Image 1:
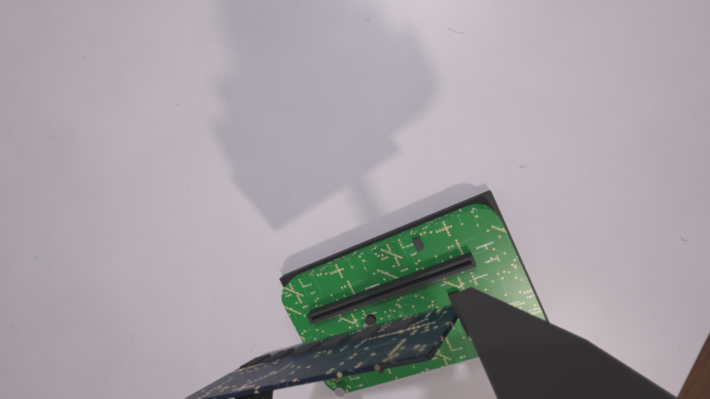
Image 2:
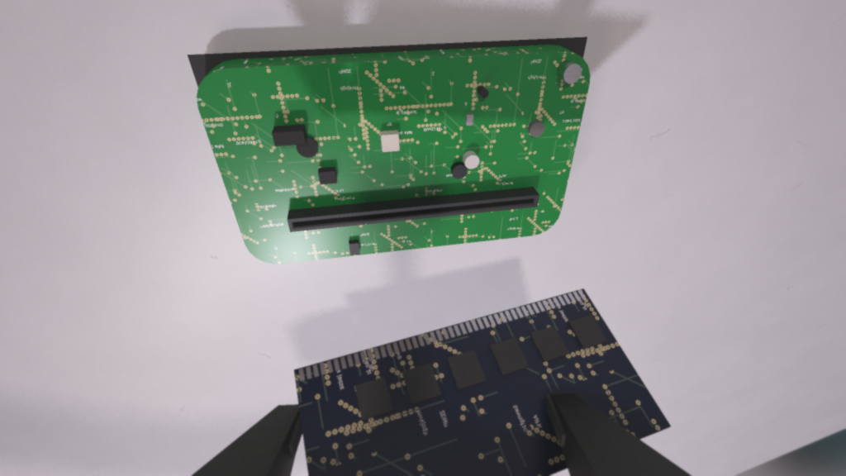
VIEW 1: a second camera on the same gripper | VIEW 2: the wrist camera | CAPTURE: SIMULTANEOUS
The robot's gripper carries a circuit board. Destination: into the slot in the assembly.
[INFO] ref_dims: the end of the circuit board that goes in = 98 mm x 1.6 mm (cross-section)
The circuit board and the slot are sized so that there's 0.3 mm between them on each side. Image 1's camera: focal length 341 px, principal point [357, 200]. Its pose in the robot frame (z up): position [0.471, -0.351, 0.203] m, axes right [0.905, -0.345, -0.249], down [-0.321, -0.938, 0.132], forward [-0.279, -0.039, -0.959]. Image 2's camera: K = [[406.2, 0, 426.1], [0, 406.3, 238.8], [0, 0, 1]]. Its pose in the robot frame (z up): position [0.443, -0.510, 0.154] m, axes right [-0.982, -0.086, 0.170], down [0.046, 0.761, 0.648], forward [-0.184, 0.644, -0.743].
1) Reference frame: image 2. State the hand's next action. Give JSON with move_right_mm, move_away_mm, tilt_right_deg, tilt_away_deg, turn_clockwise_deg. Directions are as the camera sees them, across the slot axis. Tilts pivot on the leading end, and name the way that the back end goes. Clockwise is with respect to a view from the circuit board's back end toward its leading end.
{"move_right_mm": -0.1, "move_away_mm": -10.4, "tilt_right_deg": -5, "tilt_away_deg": -18, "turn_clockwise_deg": 0}
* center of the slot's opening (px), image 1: [385, 293]
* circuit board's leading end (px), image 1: [352, 332]
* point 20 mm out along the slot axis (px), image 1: [379, 311]
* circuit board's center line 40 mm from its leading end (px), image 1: [289, 376]
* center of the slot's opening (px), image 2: [418, 212]
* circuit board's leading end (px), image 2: [451, 326]
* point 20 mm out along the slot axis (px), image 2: [427, 242]
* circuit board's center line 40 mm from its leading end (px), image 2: [504, 460]
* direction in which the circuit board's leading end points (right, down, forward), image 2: [-0.31, -0.77, 0.56]
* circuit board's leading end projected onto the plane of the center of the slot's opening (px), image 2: [424, 232]
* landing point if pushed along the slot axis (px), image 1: [373, 278]

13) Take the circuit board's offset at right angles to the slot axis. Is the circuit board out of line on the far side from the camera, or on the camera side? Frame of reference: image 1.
On the camera side, 6 mm.

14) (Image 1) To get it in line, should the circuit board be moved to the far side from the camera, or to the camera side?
To the far side from the camera, 6 mm.

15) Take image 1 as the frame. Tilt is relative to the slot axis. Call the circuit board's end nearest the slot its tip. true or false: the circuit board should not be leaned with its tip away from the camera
true

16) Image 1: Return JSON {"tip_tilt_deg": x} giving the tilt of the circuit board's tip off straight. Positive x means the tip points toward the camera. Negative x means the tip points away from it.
{"tip_tilt_deg": -6}
